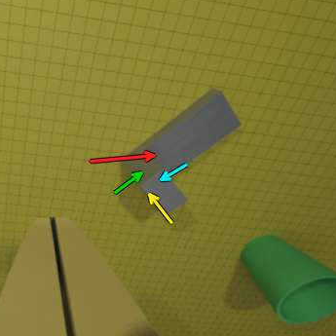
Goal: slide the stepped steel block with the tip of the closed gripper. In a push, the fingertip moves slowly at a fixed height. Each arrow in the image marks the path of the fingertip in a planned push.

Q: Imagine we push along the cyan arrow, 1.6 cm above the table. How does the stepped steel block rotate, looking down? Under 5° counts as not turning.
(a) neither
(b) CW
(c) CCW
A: b
